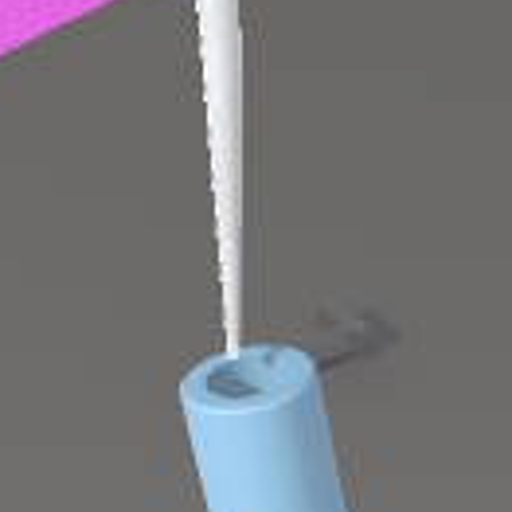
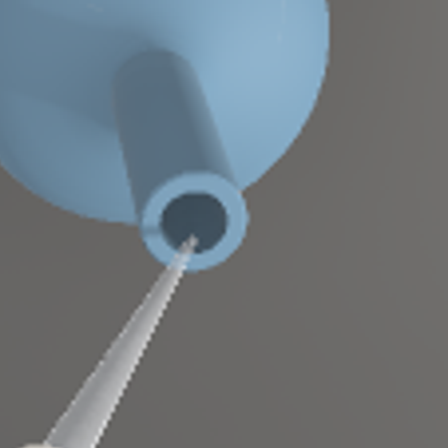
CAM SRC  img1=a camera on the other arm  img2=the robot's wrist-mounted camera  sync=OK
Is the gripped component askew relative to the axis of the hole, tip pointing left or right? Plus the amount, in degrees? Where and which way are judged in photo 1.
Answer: Left, 10°
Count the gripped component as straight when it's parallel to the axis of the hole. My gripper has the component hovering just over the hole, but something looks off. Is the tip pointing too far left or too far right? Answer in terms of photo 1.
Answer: Too far left.
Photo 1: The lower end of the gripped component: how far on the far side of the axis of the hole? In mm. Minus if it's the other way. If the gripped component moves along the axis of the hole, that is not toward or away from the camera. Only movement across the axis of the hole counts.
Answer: +1.2
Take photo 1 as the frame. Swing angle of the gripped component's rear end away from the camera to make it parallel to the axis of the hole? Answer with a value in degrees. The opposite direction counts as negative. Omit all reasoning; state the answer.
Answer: -22
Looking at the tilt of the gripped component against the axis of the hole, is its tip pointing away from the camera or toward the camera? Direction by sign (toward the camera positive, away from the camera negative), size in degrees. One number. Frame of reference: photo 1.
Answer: +22
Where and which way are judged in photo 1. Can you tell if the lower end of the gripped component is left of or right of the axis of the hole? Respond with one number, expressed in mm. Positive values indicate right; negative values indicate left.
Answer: -0.9
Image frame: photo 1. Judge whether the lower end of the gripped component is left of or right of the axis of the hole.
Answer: Left
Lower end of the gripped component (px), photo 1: [234, 358]
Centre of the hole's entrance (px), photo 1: [247, 376]
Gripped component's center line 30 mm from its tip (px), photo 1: [220, 49]
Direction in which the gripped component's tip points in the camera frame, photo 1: [0.01, 0.98, 0.19]
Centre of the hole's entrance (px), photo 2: [193, 223]
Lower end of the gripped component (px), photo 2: [193, 239]
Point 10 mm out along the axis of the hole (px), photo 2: [202, 252]
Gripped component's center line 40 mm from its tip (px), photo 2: [92, 408]
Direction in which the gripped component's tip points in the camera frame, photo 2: [0.42, -0.57, 0.71]
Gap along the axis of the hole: 1.6 mm
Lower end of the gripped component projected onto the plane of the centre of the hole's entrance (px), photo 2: [191, 234]
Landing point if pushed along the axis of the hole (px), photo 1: [237, 372]
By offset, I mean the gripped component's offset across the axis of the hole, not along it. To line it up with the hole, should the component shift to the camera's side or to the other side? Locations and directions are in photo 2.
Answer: the camera's side
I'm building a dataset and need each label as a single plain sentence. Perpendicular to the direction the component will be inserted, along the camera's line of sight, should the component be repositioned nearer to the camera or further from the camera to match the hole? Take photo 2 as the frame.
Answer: It should be repositioned nearer to the camera.
